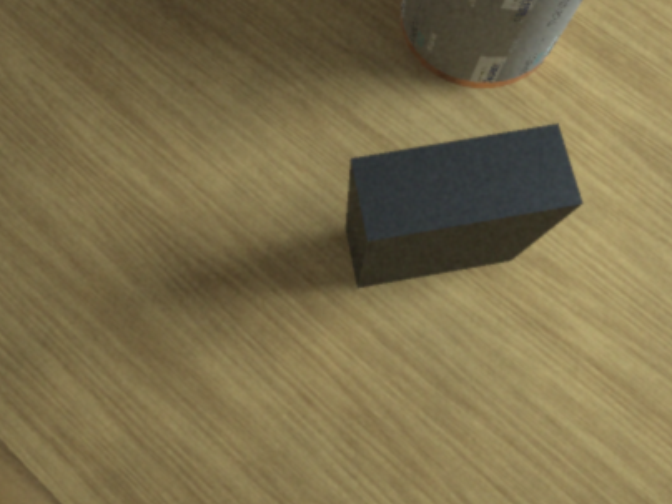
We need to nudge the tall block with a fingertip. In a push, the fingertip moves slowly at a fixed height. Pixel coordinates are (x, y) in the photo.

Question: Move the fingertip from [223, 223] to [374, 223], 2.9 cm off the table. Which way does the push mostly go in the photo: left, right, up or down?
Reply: right

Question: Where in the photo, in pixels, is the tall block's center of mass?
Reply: [443, 217]

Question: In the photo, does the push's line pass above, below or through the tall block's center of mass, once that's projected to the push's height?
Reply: Through it

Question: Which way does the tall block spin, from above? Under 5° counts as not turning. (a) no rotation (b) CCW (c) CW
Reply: a
